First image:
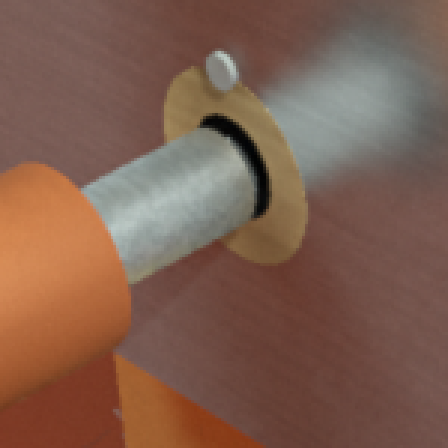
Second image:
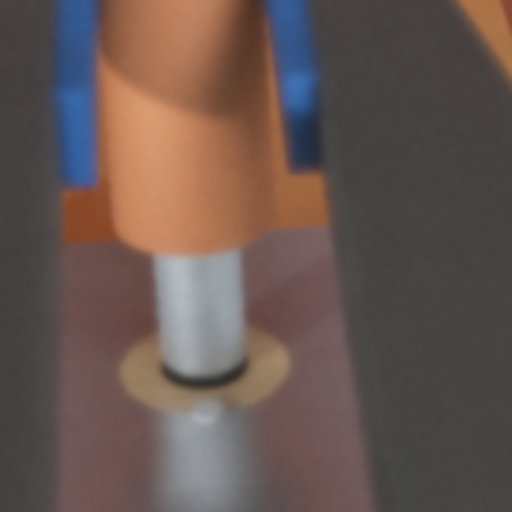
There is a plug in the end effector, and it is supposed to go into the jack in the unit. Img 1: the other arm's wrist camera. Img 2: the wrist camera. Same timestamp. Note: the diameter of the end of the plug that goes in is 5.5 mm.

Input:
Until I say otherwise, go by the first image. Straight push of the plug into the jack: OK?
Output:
Yes. It's lined up and straight, so push it straight in.
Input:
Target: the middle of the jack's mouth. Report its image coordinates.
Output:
[233, 166]
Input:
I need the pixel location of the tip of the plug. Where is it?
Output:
[231, 170]
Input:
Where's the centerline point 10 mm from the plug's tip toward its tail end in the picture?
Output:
[81, 249]
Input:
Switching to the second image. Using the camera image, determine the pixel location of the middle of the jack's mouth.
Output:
[204, 366]
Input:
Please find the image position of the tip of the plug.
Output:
[204, 363]
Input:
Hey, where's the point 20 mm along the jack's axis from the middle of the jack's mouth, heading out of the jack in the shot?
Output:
[185, 94]
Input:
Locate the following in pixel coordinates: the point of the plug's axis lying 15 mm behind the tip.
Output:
[191, 161]
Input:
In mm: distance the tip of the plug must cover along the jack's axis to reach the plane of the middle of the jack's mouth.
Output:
0.2 mm
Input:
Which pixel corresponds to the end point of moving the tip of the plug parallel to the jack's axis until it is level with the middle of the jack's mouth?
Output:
[204, 365]
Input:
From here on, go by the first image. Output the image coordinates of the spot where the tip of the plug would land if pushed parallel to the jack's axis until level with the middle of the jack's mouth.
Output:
[233, 169]
